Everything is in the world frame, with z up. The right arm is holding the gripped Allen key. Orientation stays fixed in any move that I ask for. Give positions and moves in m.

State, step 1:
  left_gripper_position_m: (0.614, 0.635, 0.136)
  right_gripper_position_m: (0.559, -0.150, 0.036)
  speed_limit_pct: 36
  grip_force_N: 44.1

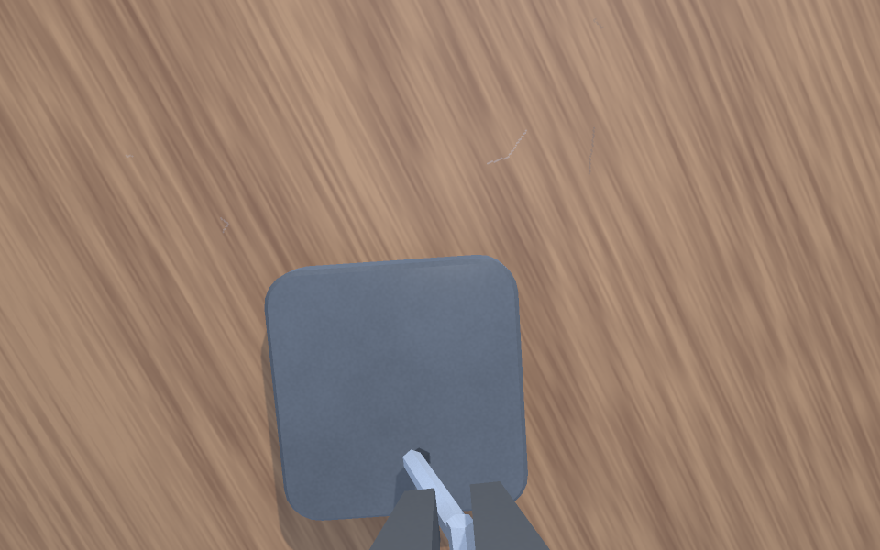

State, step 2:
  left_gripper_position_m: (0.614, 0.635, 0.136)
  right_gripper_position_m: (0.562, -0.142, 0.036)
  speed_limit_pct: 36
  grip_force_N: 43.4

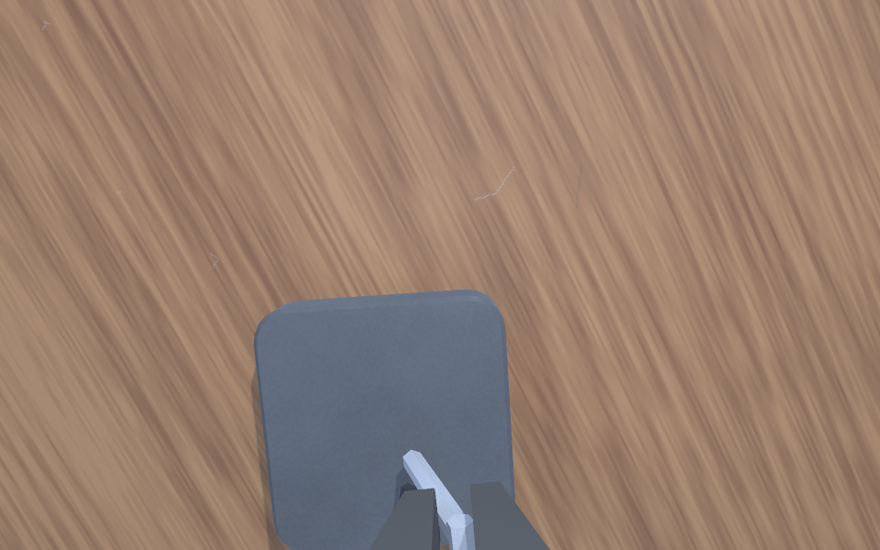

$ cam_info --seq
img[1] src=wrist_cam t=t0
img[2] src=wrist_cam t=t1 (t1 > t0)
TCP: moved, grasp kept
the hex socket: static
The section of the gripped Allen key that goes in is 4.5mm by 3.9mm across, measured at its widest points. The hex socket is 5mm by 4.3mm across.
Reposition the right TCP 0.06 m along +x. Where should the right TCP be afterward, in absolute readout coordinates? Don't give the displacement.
(0.622, -0.142, 0.036)
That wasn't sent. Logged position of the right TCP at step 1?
(0.559, -0.150, 0.036)
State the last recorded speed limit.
36%
